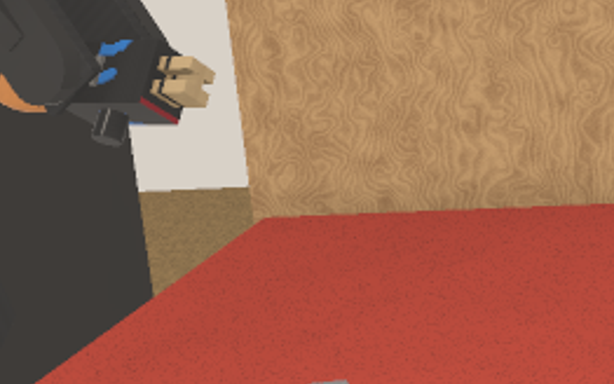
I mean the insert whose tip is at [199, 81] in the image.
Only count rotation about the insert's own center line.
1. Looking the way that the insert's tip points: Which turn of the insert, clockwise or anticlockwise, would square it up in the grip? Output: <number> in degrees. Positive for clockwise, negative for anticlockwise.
29
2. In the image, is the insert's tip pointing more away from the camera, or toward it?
Toward
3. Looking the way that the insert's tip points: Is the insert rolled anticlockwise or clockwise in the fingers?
Anticlockwise
